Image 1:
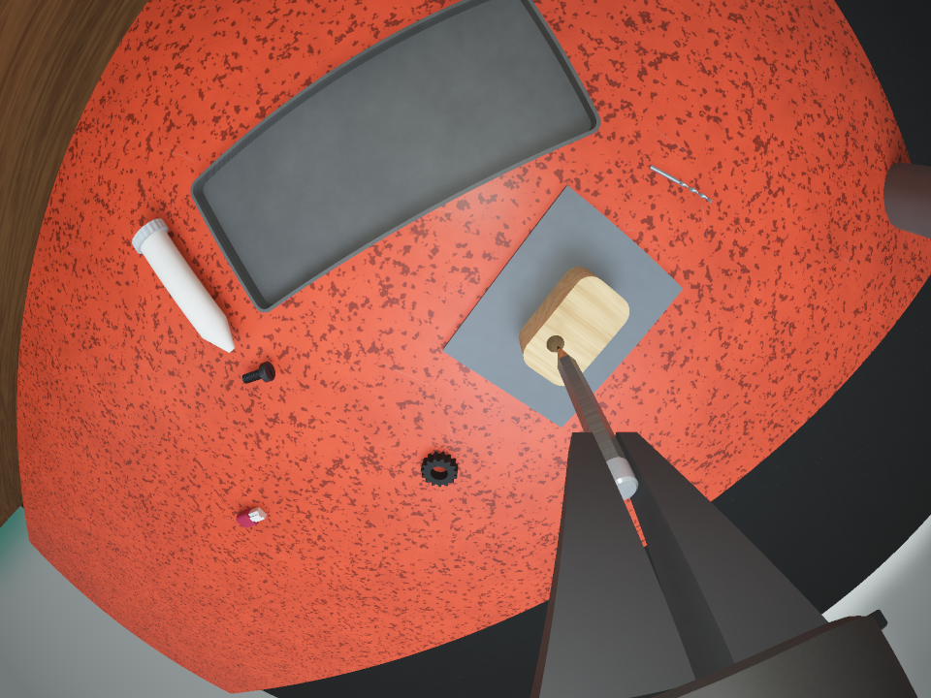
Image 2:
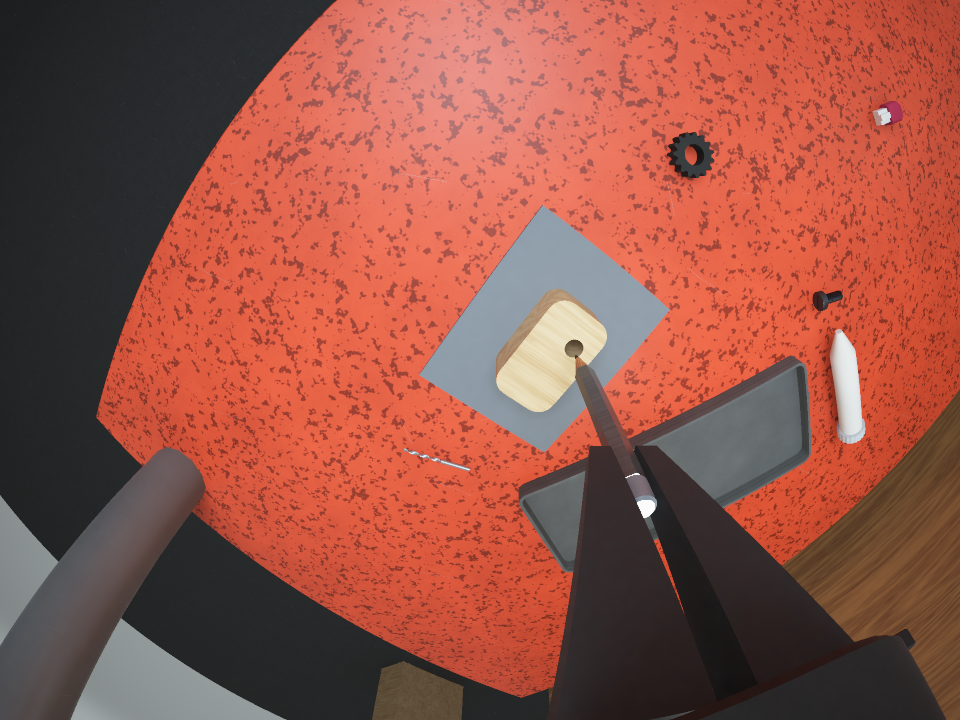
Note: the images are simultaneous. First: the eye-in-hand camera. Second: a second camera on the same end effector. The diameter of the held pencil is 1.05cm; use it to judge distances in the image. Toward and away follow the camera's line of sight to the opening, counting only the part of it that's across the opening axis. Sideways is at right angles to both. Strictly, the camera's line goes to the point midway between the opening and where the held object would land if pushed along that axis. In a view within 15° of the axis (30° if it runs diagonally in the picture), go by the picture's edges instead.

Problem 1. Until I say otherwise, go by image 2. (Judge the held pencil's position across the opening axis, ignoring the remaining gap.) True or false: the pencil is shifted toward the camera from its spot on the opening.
False
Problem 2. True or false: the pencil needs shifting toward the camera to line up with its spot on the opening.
True
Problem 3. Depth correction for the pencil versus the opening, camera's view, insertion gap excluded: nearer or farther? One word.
nearer
